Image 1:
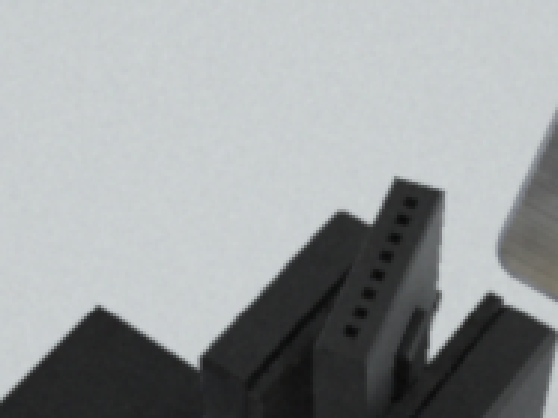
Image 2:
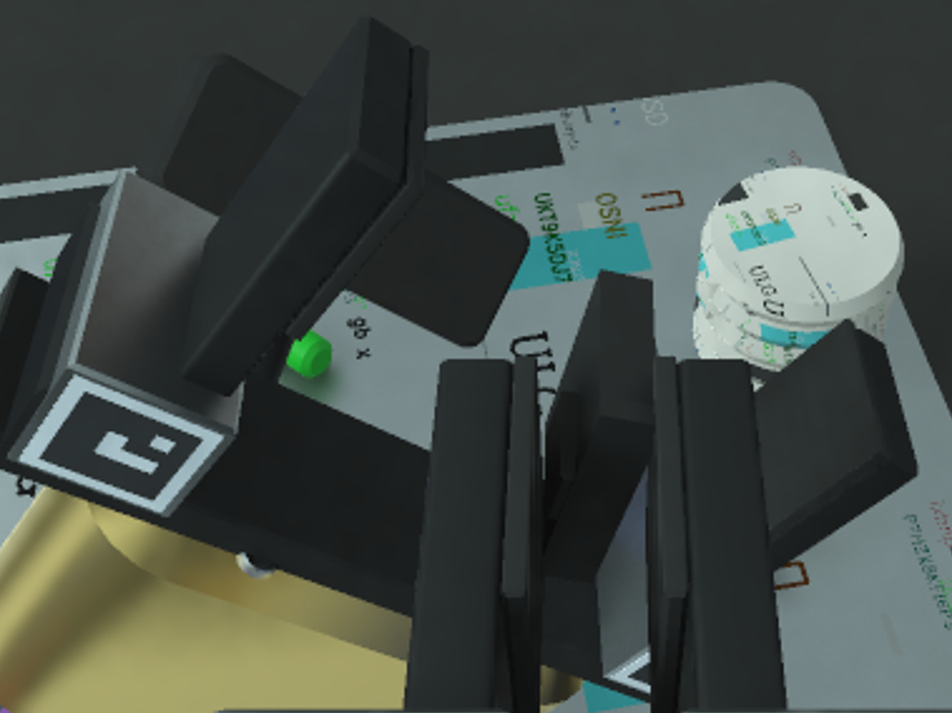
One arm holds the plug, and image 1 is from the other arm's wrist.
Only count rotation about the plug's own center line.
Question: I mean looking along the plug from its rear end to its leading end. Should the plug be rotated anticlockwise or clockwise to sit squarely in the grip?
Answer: anticlockwise

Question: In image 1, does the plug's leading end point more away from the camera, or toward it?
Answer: toward

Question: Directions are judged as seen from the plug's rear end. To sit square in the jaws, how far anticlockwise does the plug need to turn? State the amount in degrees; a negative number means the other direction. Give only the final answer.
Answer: 15
